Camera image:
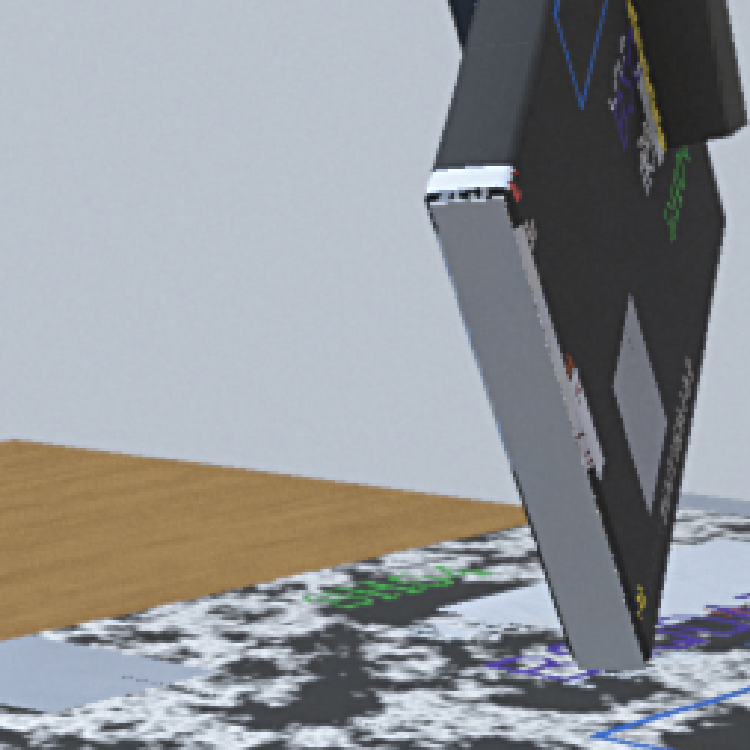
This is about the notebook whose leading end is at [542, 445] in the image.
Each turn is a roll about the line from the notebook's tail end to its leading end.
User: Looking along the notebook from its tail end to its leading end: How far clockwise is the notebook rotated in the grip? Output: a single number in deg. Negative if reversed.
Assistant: -7
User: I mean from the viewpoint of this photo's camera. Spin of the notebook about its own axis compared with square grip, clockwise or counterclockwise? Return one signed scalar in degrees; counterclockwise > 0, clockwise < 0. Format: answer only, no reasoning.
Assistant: -7
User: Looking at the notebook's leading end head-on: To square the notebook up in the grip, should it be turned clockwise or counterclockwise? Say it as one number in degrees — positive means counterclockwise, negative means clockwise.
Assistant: 7
